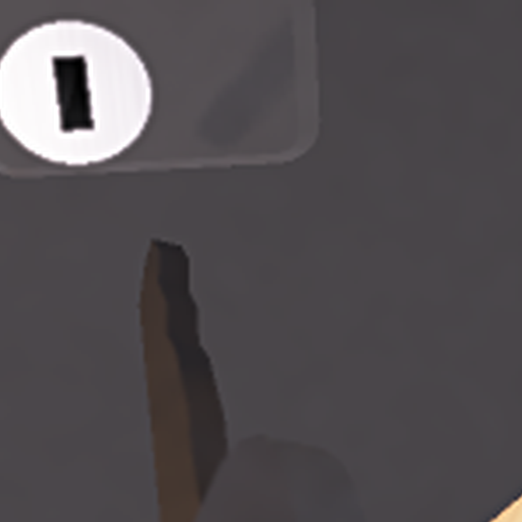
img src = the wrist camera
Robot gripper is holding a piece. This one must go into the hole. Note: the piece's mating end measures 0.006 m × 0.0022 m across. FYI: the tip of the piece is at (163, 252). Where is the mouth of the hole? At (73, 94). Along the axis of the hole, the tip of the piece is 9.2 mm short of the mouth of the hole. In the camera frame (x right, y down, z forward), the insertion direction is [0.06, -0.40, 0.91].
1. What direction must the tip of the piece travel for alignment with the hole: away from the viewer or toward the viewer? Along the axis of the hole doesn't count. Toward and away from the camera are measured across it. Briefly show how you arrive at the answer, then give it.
Tip at (163, 252), hole at (73, 94)
Gap along the axis ≈ 9.2 mm
Pushed straight in, it lands at (169, 191)
Its miss has a component of 79.9 px away from the viewer
Scale that way ≈ 11.27 px/mm
Offset = 79.9 / 11.27 = 7.1 mm
=> toward
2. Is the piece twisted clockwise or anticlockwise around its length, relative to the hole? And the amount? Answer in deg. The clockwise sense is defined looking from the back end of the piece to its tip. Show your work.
Across its tip, its midline runs from (149, 249) to (177, 256)
Matched to the hole, that would run from (148, 254) to (178, 251)
So it's rolled about 23° clockwise
=> clockwise, 23 degrees
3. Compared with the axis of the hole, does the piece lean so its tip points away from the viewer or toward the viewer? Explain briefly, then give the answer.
Tip at (163, 252)
20 mm back along its center line: (187, 423)
If it were straight, that would be at (146, 429)
The difference has a component of 11.6 px toward the viewer
At about 13.47 px/mm, that's 11.6 / 13.47 = 0.9 mm
Its back end leans asin(0.9 / 20) = 3° that way, so its tip points away from the viewer
=> away
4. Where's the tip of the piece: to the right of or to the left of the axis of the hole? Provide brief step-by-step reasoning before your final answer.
Tip at (163, 252), hole at (73, 94)
Gap along the axis ≈ 9.2 mm
Pushed straight in, it lands at (169, 191)
Its miss has a component of 111.7 px to the right
Scale that way ≈ 12.69 px/mm
Offset = 111.7 / 12.69 = 8.8 mm
=> right
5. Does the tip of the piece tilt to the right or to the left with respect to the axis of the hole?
left
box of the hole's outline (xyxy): [50, 54, 95, 132]
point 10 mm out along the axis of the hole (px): (57, 153)
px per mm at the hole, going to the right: 12.9
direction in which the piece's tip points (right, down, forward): [-0.07, -0.38, 0.92]
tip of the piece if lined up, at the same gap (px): (58, 148)
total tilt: 7 degrees
